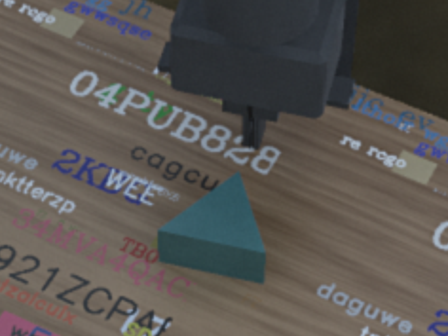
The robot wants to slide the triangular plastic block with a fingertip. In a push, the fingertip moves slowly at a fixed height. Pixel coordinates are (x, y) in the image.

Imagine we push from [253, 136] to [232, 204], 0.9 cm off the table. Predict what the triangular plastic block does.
It slides along with almost no turn.
